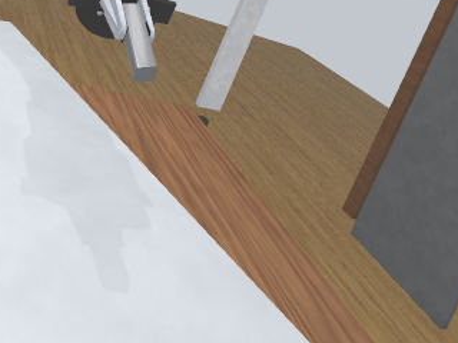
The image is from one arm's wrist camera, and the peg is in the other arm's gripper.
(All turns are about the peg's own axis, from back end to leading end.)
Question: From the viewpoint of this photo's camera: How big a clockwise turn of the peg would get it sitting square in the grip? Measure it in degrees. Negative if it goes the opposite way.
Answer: 15.7
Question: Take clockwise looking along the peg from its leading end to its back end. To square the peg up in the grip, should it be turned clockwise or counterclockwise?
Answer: clockwise
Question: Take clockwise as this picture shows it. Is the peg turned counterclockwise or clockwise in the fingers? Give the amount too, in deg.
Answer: 15.7° counterclockwise
